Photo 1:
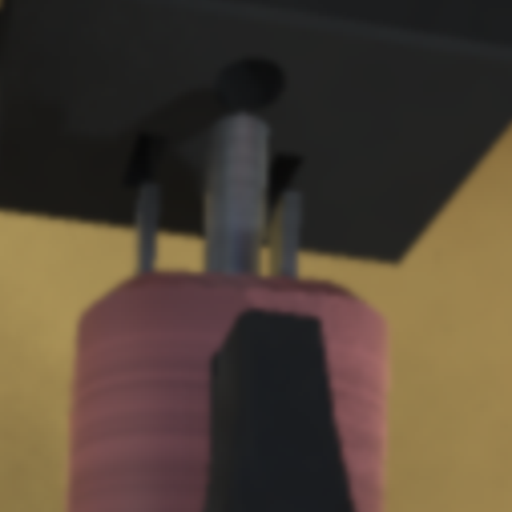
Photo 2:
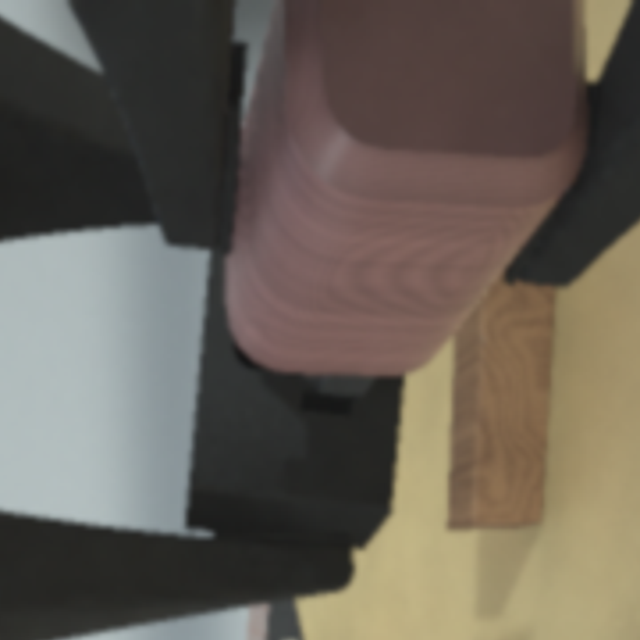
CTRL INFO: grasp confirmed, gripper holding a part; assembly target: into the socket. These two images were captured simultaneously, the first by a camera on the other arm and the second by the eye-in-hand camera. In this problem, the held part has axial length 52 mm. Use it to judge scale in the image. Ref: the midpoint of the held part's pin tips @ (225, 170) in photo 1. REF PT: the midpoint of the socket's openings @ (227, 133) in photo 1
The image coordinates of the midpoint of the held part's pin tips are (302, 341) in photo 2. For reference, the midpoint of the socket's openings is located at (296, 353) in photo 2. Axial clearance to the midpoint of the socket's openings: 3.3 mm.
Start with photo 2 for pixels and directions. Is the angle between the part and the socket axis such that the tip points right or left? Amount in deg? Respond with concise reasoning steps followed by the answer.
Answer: Tip at (302, 341)
50 mm back along its center line: (440, 53)
If it were straight, that would be at (399, 46)
The difference has a component of 41.0 px right
At about 11.66 px/mm, that's 41.0 / 11.66 = 3.5 mm
Its back end leans asin(3.5 / 50) = 4° that way, so its tip points left
So: Left, 4°
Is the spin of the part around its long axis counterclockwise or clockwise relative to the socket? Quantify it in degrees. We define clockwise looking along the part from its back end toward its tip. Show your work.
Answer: Across its tip, its midline runs from (243, 339) to (360, 343)
Matched to the socket, that would run from (244, 331) to (360, 351)
So it's rolled about 7° counterclockwise
So: Counterclockwise, 7°
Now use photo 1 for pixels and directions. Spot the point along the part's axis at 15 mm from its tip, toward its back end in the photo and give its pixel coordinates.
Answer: (219, 333)
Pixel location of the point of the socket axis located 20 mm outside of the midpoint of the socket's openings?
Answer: (223, 343)
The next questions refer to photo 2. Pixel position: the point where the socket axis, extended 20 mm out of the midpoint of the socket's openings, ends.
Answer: (322, 270)
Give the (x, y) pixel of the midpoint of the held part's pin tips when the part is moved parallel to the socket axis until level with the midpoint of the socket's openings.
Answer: (298, 353)
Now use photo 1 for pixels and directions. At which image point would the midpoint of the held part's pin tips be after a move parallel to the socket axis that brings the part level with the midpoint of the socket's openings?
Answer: (226, 136)
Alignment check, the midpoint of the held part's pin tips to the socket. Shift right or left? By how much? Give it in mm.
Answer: Right, 0.1 mm
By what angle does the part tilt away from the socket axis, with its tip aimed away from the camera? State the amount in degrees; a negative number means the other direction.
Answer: -4
